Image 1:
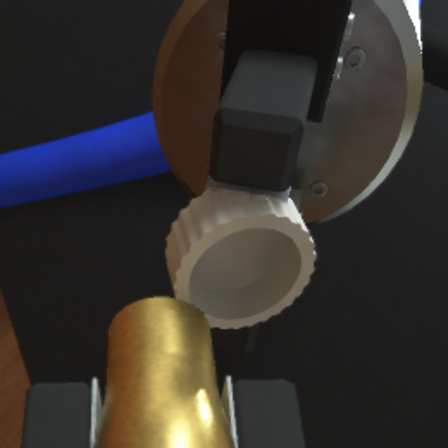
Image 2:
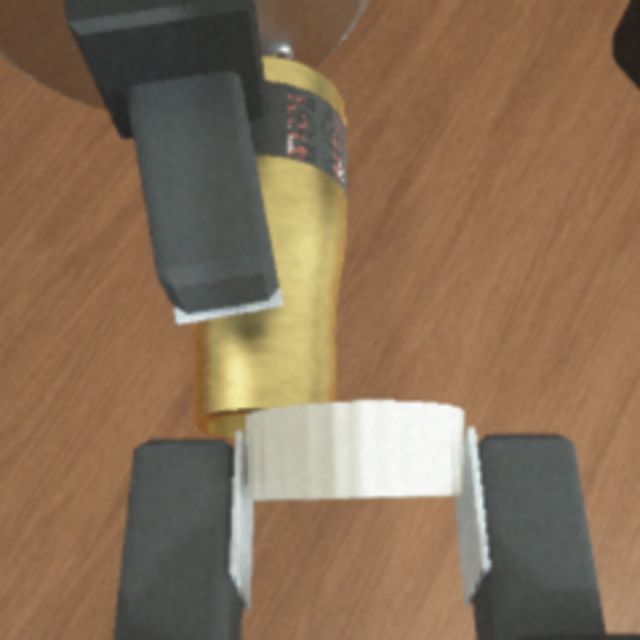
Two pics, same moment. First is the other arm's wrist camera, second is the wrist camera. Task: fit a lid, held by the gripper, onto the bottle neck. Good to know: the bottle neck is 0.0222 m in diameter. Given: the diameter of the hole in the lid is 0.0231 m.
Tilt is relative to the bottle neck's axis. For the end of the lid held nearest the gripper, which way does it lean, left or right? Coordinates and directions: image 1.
left
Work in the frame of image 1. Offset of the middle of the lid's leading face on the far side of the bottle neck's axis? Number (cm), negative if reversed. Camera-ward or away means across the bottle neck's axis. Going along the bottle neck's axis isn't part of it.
-1.06
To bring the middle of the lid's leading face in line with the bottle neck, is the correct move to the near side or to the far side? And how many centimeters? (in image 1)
1.06 cm to the far side
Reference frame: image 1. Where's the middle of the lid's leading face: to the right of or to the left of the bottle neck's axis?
right
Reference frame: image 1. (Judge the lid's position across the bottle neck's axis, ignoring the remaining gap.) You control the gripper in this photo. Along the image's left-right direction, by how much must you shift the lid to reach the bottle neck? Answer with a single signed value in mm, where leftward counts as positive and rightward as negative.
+19.0 mm
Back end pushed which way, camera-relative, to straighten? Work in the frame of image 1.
Away from the camera.
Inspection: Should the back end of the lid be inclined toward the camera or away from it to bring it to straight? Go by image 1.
The back end should be inclined 2° away from the camera.
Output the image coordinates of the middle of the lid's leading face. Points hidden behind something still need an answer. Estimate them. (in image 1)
[244, 277]
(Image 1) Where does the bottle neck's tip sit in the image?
[159, 334]
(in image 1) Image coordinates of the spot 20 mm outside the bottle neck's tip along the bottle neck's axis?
[157, 274]
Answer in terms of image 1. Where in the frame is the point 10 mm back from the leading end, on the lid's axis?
[233, 246]
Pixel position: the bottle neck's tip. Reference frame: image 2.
[265, 428]
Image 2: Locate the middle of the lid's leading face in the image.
[353, 415]
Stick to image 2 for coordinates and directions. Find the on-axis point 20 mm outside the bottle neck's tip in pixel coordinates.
[266, 556]
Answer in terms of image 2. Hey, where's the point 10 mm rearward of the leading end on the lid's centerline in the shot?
[355, 489]
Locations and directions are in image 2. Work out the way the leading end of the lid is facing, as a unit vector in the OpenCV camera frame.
[-0.03, -1.00, 0.03]
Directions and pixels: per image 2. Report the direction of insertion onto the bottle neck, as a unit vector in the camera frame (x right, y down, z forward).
[-0.02, -0.99, 0.16]
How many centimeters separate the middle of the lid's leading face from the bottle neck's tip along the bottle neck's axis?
0.24 cm
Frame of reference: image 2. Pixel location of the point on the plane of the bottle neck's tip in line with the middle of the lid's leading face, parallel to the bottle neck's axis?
[353, 398]
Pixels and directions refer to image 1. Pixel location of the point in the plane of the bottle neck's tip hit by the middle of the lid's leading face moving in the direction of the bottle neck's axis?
[246, 285]
